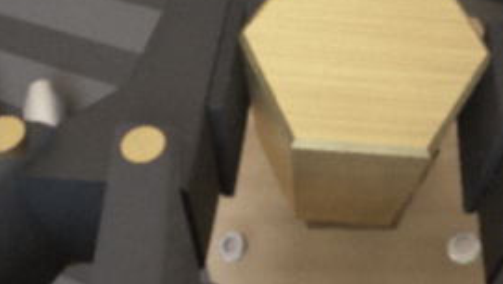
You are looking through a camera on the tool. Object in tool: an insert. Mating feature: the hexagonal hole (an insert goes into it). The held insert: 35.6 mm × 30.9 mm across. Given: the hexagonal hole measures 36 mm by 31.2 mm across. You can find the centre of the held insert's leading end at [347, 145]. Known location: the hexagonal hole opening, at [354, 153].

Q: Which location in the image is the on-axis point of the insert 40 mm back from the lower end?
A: [364, 57]

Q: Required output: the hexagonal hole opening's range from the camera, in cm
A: 13.5 cm

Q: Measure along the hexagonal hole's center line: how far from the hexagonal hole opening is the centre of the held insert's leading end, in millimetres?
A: 6.4 mm

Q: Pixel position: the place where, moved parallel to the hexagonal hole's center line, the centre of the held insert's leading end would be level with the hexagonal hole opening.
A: [354, 153]

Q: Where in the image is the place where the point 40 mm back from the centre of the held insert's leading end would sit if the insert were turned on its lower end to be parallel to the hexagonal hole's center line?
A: [280, 71]

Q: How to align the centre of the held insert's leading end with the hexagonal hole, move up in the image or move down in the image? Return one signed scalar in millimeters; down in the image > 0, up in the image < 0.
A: 0.0

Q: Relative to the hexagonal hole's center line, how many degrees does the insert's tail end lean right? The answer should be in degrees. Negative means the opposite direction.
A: 17

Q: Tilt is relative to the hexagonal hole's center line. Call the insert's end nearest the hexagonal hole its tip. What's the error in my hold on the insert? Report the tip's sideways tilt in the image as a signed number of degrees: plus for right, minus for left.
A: -17°

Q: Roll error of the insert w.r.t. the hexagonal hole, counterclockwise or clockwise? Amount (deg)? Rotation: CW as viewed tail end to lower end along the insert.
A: Clockwise, 1 degree

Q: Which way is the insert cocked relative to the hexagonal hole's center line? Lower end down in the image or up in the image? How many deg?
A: Down, 3 degrees

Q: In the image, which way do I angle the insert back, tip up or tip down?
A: Tip up
